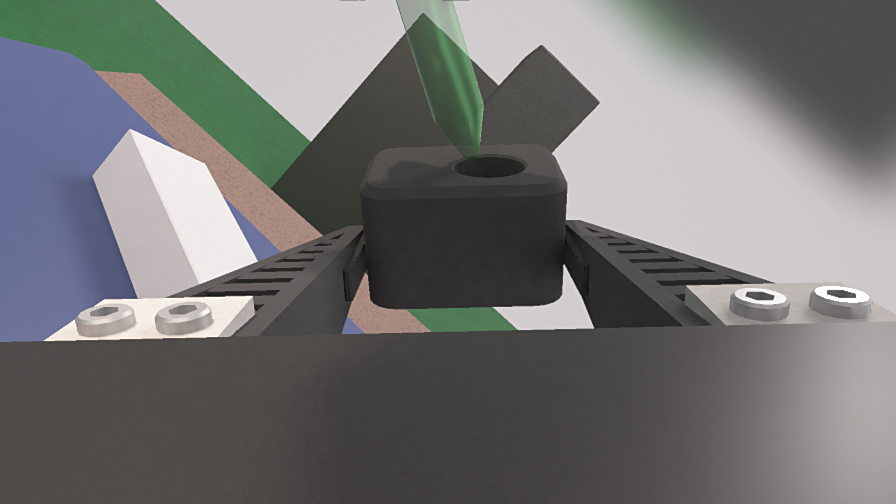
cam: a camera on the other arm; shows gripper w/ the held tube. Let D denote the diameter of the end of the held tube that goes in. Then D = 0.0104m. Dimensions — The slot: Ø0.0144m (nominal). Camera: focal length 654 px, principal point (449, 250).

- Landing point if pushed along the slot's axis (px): (472, 163)
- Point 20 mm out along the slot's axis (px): (488, 63)
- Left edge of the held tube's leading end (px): (466, 159)

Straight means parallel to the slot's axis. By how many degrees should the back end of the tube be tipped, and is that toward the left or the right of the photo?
16°, toward the right.

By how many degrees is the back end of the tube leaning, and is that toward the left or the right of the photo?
16°, toward the left.
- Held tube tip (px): (472, 157)
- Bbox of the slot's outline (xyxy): [453, 154, 525, 176]

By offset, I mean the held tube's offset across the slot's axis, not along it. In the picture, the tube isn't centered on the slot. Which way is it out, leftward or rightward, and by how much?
Leftward, 3.3 mm

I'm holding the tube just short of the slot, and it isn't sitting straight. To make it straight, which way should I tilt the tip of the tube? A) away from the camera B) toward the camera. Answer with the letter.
A

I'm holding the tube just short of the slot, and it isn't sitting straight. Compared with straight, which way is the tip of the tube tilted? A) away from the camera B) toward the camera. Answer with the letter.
B
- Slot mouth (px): (489, 165)

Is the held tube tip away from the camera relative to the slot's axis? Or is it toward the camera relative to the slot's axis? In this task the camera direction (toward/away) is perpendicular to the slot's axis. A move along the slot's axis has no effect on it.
Away
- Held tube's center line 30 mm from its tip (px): (426, 8)
